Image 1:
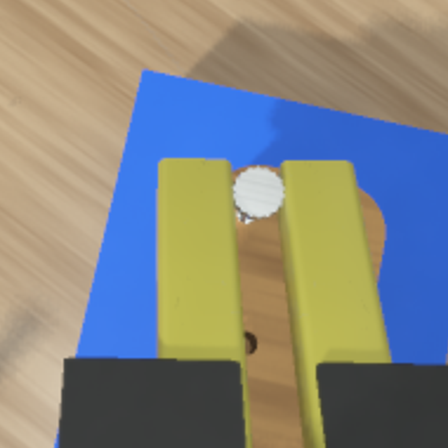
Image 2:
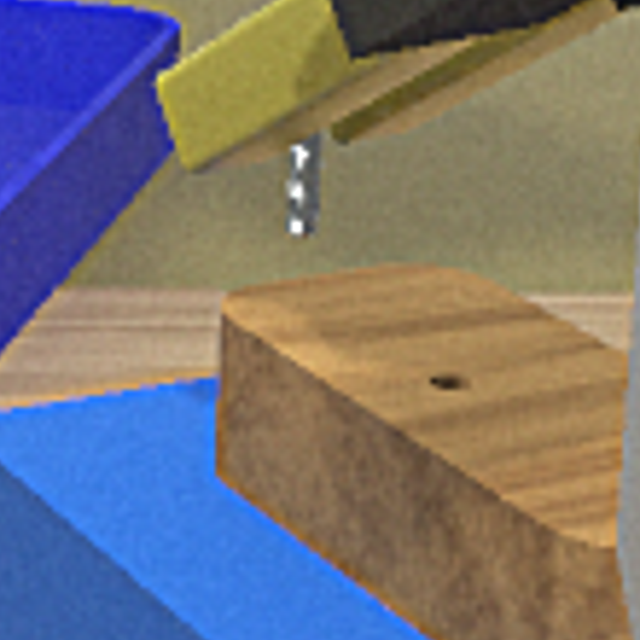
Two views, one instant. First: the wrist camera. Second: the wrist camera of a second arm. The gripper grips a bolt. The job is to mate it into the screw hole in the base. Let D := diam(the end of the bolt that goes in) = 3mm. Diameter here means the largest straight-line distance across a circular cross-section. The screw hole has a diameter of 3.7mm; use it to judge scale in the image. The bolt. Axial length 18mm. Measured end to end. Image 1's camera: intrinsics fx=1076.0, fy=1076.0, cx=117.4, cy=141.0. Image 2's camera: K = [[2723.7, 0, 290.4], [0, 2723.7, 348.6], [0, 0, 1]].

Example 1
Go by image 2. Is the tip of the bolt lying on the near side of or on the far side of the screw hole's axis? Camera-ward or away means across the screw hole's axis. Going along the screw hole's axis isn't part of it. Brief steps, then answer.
Tip at (301, 232), screw hole at (450, 382)
Gap along the axis ≈ 8.4 mm
Pushed straight in, it lands at (297, 320)
Its miss has a component of 51.8 px to the far side
Scale that way ≈ 3.96 px/mm
Offset = 51.8 / 3.96 = 13.1 mm
Answer: Far side
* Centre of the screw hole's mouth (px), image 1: (245, 343)
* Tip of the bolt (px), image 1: (246, 214)
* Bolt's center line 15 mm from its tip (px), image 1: (256, 195)
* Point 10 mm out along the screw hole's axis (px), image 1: (252, 339)
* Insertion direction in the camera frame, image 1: [0.02, 0.24, 0.97]
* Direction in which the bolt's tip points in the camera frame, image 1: [0.02, 0.24, 0.97]
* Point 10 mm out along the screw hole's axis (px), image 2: (459, 272)
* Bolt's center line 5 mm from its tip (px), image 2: (304, 179)
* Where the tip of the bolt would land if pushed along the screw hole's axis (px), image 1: (241, 223)
